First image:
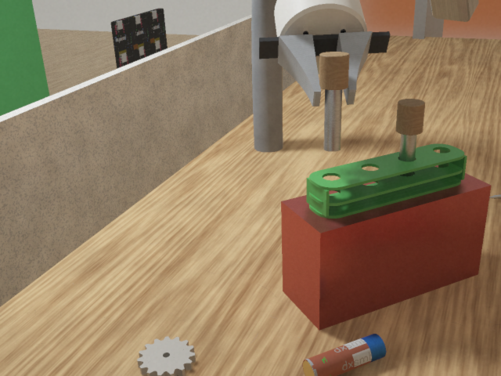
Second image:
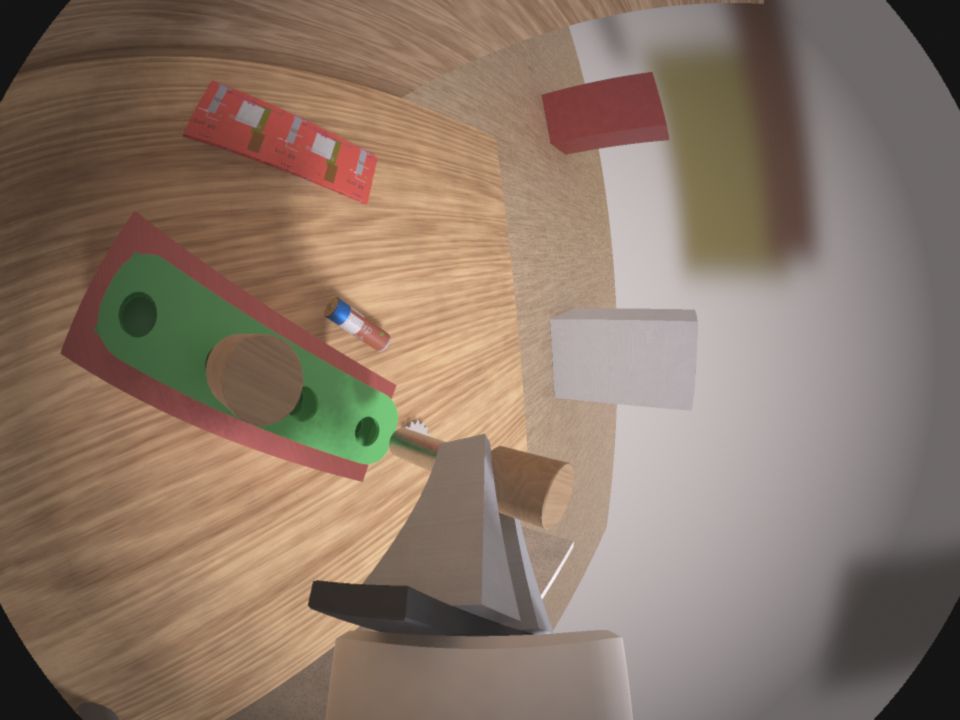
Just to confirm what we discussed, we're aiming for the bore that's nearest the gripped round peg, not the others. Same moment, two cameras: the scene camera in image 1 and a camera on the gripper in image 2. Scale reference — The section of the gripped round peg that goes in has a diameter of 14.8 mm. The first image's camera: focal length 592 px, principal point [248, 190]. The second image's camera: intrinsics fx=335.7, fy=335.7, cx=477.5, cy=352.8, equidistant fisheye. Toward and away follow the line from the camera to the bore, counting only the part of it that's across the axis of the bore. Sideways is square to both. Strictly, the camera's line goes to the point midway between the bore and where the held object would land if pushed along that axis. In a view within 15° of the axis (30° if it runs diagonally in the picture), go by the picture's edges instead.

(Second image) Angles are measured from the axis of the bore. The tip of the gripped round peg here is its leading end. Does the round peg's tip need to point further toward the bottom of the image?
Yes
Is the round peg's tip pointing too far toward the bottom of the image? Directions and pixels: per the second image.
No
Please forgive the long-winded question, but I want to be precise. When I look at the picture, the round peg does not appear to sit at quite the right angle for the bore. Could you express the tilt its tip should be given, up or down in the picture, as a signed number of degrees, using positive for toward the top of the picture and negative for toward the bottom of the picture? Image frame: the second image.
-3°
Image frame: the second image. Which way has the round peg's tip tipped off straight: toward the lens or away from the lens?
Away from the lens, by 2°.
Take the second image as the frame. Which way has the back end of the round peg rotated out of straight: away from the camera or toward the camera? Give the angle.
Toward the camera, 2°
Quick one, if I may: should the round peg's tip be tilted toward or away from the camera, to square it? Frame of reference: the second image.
Toward
